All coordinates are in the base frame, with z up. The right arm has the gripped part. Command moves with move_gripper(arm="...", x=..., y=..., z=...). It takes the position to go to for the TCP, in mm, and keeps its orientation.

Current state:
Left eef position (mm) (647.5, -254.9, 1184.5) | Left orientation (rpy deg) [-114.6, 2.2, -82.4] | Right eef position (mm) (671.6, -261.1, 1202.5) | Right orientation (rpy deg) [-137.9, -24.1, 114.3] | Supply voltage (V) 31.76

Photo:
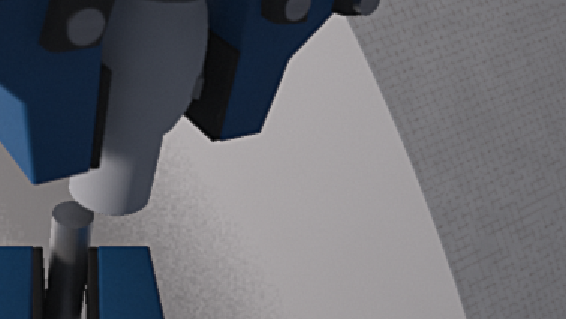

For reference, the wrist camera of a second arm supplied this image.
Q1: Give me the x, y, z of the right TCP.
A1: (671.6, -261.1, 1202.5)

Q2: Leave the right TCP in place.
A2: move_gripper(arm="right", x=671.6, y=-261.1, z=1202.5)
